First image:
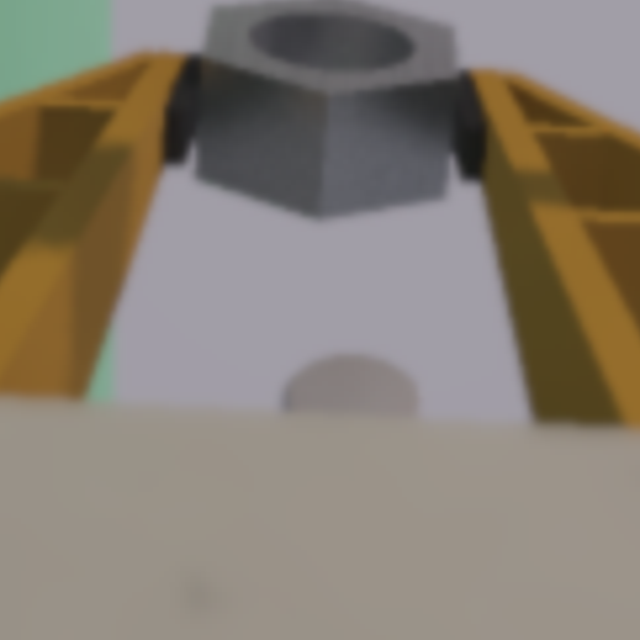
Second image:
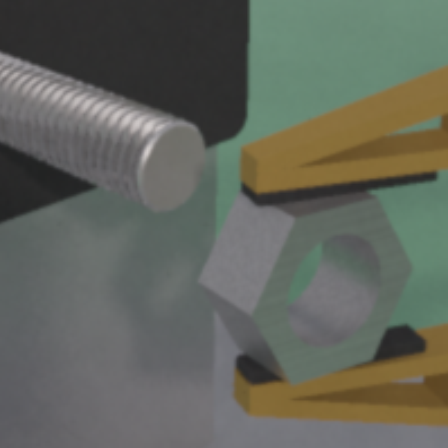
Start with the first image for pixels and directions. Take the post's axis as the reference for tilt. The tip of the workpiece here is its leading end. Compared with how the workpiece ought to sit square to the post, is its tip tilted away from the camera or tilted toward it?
Toward it

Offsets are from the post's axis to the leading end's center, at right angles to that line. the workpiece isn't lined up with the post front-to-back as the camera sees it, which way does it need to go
forward, toward the camera

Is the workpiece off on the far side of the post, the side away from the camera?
Yes

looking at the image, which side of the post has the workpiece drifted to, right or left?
left

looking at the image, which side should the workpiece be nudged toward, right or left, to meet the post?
right

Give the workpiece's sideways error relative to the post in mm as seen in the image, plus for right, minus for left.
-3.7 mm

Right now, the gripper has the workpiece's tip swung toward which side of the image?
Left
